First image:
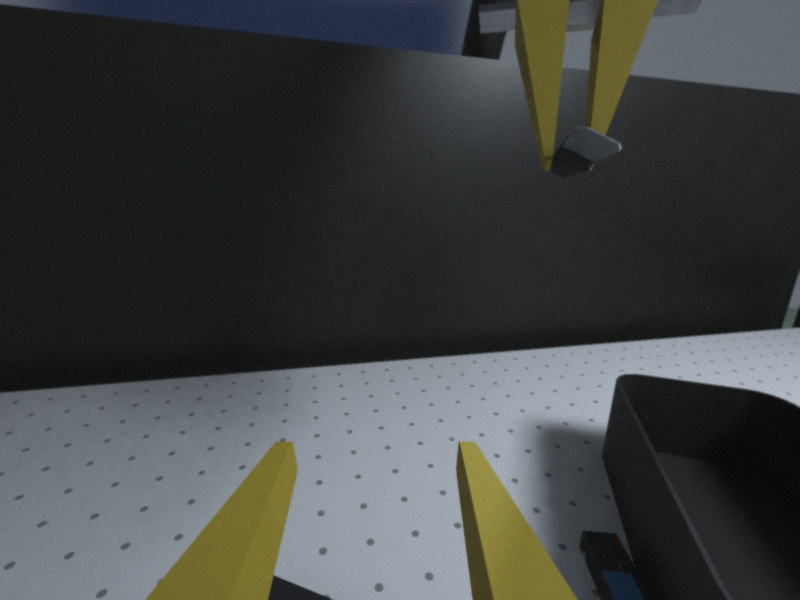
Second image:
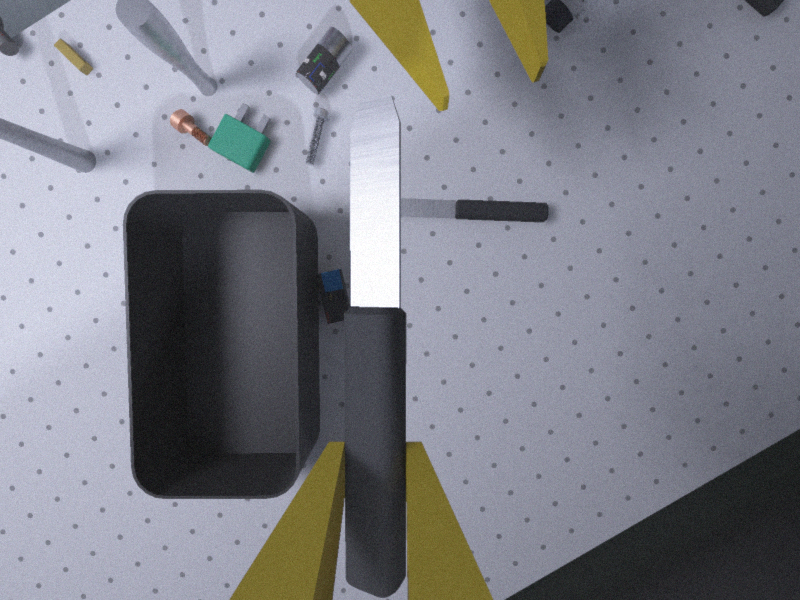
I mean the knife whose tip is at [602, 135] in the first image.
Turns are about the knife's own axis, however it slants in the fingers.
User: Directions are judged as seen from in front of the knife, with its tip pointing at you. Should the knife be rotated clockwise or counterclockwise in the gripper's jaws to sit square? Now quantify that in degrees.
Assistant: 26 deg counterclockwise
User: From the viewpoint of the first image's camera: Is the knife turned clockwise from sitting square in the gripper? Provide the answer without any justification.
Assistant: Yes
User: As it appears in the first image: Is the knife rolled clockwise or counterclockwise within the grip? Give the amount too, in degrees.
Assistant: 26 deg clockwise
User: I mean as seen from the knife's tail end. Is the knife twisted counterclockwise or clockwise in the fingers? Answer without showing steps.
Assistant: Counterclockwise
